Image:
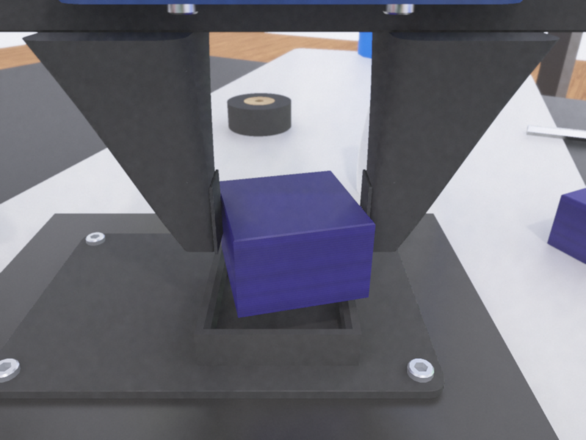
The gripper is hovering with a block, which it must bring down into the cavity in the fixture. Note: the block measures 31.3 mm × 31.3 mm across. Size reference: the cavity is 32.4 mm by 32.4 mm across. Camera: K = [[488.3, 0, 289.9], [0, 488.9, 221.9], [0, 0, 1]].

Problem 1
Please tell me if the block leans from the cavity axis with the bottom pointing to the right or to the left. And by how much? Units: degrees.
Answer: 0.0°
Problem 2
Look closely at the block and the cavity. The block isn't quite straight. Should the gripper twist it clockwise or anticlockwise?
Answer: clockwise
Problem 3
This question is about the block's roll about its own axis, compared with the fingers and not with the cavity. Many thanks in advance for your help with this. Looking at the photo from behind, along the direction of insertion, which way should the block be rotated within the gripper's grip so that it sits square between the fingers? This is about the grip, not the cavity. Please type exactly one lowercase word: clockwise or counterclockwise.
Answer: clockwise
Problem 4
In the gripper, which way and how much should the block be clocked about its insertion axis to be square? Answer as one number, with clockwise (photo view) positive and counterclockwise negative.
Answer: 13.9°
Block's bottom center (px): [289, 271]
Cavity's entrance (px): [279, 284]
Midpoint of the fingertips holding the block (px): [290, 242]
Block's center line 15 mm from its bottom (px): [289, 220]
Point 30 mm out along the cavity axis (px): [278, 181]
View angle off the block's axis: 55.7°
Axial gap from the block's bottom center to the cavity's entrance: 5.1 mm
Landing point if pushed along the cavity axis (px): [289, 287]
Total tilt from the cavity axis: 0.0°
